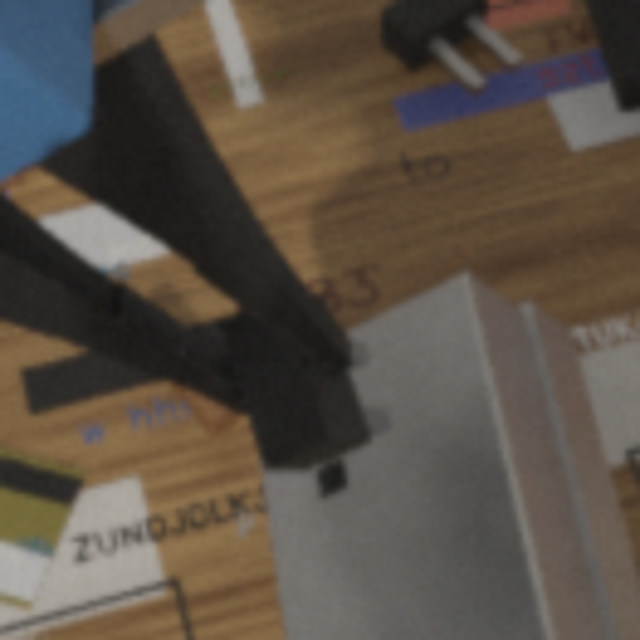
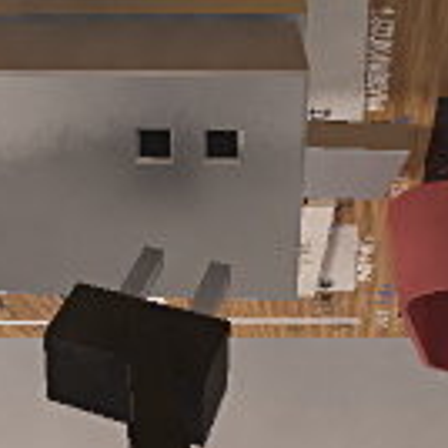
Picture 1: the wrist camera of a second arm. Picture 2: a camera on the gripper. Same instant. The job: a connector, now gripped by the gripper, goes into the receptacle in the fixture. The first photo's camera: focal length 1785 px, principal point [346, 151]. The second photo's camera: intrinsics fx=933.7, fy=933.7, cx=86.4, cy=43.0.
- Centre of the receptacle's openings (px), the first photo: [324, 446]
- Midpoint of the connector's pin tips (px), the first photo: [370, 388]
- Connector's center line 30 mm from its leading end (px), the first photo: [278, 379]
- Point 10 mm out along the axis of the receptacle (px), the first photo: [291, 428]
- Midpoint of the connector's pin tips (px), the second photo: [187, 264]
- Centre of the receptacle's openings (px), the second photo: [187, 146]
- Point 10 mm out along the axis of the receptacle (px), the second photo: [187, 177]
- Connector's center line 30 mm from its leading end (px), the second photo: [125, 384]
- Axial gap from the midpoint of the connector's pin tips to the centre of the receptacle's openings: 10.8 mm
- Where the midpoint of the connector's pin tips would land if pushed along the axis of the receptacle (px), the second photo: [187, 227]
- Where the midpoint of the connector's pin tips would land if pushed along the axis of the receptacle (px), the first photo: [404, 409]

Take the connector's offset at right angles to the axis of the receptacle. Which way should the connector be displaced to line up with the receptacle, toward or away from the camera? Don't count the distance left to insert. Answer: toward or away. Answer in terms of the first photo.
away

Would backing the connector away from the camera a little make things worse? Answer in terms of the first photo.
No

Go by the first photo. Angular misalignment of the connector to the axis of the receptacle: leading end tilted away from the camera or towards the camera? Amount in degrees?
Away, 12.8 degrees

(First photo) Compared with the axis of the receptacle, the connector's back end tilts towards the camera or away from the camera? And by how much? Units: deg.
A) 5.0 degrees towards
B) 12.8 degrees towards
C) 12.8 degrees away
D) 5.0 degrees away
B

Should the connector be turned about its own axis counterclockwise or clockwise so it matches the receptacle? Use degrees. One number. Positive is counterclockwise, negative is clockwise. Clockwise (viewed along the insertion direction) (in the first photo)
1.1

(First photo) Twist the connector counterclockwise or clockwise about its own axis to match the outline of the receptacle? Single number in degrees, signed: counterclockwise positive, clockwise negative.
1.1

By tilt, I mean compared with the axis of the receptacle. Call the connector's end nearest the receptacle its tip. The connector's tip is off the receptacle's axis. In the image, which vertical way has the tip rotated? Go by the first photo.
Up

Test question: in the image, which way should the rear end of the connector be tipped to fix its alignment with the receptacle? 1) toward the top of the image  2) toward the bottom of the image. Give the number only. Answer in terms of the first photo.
1

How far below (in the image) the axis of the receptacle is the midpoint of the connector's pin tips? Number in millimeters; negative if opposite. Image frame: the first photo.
-12.5
